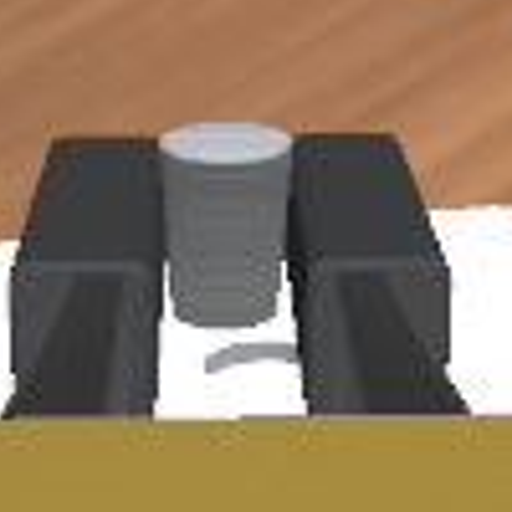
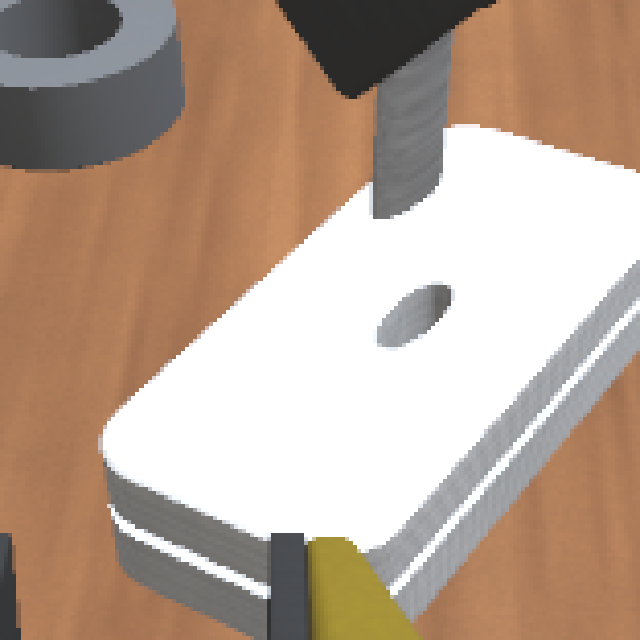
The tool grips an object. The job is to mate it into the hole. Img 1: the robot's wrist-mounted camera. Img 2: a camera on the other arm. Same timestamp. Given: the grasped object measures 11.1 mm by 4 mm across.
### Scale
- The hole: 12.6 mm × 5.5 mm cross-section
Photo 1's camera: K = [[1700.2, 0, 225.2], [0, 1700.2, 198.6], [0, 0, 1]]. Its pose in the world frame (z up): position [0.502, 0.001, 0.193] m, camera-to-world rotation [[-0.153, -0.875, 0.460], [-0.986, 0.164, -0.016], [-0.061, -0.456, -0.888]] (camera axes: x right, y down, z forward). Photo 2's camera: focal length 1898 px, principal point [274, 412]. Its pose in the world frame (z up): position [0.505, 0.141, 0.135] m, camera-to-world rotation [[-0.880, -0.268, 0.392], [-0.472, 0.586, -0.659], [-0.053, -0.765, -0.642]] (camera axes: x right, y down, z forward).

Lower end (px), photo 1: [224, 312]
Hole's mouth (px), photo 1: [257, 362]
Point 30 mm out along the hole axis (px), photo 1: [243, 248]
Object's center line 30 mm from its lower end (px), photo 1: [225, 187]
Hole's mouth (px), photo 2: [414, 315]
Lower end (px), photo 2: [406, 195]
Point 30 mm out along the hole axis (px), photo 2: [412, 59]
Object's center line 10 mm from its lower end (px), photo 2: [412, 103]
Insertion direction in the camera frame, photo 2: [0.05, 0.76, 0.64]
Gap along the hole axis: 0.017 m
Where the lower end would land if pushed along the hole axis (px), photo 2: [407, 331]
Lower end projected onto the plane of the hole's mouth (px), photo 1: [234, 371]
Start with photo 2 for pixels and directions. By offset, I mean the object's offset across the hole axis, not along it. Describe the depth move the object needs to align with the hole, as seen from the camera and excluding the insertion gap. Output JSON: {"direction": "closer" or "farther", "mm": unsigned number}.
{"direction": "farther", "mm": 3}
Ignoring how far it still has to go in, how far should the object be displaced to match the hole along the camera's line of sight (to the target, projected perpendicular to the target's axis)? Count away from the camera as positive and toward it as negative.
+3 mm
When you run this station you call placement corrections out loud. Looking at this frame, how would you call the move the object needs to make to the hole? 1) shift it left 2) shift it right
2
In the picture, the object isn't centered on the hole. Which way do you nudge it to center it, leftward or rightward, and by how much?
Rightward, 1 mm
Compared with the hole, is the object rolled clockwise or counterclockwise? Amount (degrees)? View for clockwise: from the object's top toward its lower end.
Clockwise, 2°
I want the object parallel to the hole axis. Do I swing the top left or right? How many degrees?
Left, 4°
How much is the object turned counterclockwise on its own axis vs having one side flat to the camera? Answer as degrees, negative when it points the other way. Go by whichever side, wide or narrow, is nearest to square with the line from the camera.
-31
